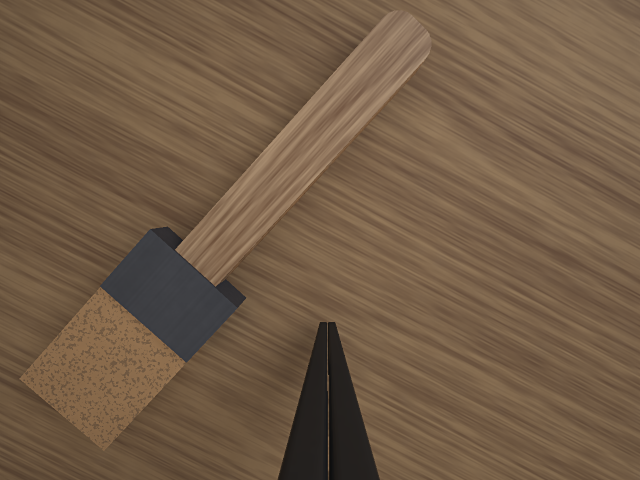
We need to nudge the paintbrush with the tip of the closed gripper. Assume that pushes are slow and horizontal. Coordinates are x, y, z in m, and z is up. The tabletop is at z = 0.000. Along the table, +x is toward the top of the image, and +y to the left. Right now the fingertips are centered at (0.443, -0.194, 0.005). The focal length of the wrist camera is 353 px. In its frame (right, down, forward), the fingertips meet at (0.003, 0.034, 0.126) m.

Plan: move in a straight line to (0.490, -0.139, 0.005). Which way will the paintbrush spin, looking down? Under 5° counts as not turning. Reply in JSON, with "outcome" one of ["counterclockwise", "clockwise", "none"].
{"outcome": "counterclockwise"}

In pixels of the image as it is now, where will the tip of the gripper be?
(167, 203)

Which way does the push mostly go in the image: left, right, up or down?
left

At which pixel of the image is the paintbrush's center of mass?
(206, 260)

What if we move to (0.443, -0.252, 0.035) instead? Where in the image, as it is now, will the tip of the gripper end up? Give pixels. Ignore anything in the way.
(544, 376)

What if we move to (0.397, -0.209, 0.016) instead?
(369, 479)
